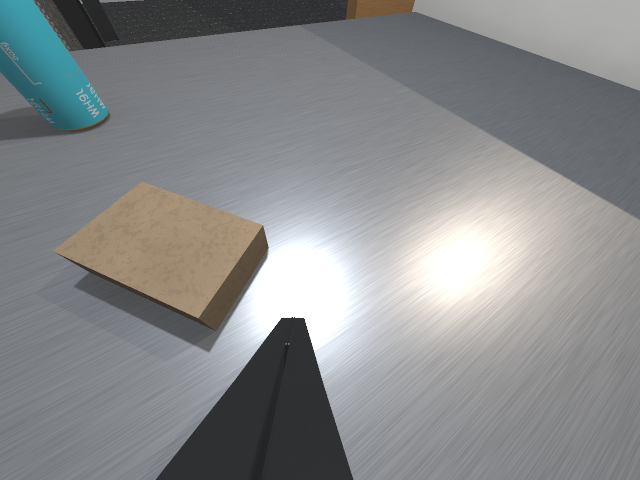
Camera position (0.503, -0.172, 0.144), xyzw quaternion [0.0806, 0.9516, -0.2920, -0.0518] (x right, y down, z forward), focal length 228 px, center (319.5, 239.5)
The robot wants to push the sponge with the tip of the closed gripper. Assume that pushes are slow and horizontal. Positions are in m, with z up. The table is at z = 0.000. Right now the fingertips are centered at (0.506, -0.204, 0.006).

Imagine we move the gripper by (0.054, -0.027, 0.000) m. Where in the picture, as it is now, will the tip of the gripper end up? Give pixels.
(198, 300)

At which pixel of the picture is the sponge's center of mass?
(175, 249)

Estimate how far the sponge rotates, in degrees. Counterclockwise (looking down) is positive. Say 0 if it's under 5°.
-10

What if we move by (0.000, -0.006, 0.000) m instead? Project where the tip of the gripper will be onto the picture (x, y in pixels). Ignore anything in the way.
(291, 320)

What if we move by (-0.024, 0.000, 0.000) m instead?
(334, 324)
